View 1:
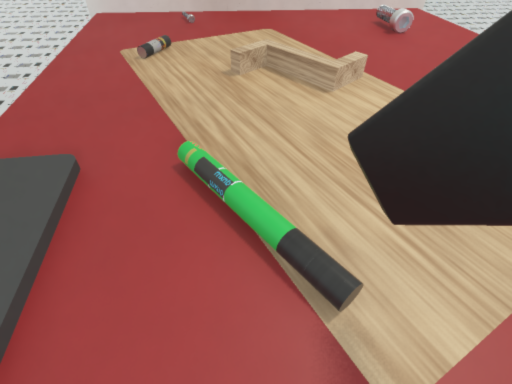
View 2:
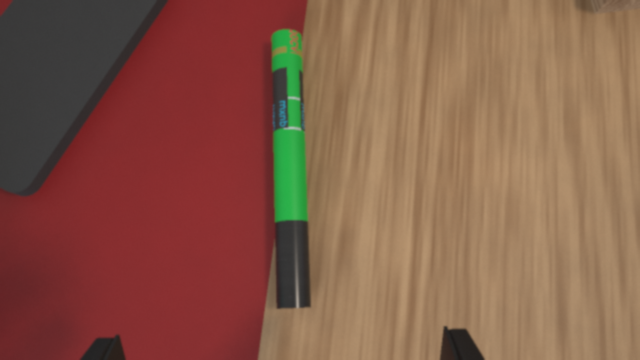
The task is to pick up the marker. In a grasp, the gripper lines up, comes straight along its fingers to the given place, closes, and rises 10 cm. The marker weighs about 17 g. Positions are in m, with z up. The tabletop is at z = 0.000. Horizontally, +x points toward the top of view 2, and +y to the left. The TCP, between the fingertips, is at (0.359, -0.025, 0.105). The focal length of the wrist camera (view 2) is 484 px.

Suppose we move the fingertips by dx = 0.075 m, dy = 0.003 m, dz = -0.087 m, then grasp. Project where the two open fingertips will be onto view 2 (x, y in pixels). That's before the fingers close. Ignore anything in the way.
(206, 168) and (382, 164)

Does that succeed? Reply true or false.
false

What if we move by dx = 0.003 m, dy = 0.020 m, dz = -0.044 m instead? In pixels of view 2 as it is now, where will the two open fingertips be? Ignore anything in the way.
(116, 330) and (353, 324)

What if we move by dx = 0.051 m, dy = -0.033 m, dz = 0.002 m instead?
(255, 165) and (547, 158)
